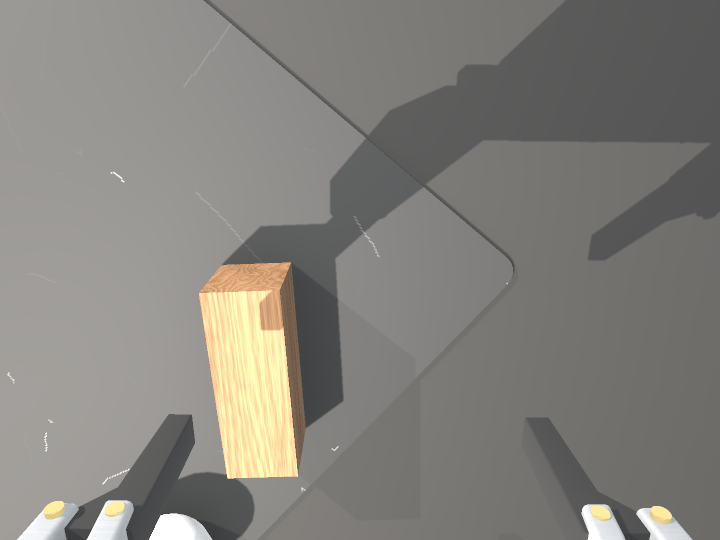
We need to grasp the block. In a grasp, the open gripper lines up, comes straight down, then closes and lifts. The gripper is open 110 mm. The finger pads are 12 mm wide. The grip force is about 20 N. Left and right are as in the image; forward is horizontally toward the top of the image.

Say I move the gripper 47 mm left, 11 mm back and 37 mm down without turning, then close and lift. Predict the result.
The fingers miss it, and close on air.

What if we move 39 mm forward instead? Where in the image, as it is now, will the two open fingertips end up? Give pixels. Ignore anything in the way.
[180, 323] and [536, 326]

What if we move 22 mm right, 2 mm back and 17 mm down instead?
[269, 405] and [570, 408]

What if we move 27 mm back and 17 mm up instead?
[184, 531] and [528, 534]

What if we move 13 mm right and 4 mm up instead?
[230, 437] and [567, 440]

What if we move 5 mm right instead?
[208, 429] and [537, 432]

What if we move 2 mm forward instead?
[192, 423] and [523, 426]

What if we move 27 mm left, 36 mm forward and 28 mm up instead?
[40, 382] and [466, 385]

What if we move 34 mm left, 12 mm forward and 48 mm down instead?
[144, 332] and [409, 334]
